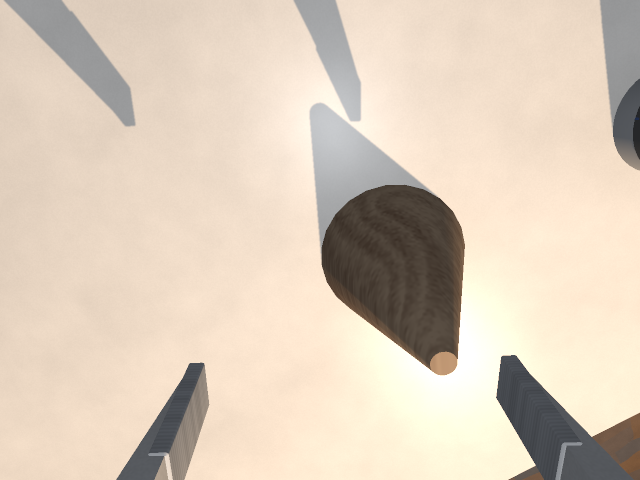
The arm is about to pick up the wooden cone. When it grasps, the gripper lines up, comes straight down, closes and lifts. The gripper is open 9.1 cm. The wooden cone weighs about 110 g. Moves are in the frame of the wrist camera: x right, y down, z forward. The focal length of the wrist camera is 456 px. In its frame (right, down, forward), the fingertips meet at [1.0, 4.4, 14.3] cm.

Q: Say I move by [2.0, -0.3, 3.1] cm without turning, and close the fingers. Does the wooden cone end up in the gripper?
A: Yes.

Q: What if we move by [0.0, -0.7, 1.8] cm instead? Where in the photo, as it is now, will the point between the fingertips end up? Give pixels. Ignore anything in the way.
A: [349, 345]

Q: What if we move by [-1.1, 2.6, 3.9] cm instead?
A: [317, 413]

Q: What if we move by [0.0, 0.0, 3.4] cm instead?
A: [346, 353]
